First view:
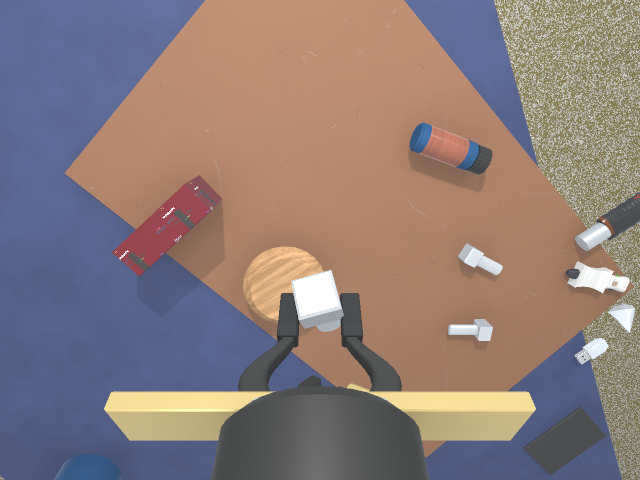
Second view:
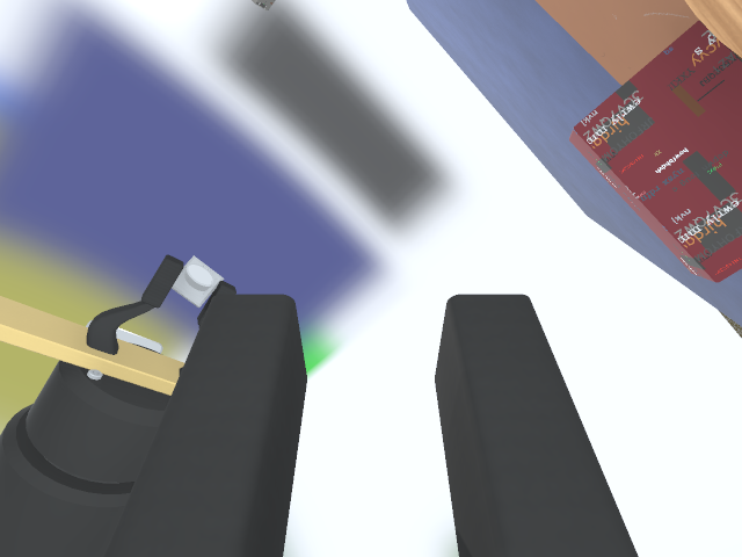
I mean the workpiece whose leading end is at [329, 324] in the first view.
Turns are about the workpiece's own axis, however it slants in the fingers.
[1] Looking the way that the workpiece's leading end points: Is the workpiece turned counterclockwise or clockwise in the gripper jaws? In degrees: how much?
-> 13° counterclockwise
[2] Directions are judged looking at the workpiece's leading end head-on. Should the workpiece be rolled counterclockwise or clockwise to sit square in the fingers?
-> counterclockwise
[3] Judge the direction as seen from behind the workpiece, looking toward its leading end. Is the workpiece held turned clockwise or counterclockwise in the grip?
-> counterclockwise
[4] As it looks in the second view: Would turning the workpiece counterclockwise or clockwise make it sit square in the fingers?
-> counterclockwise
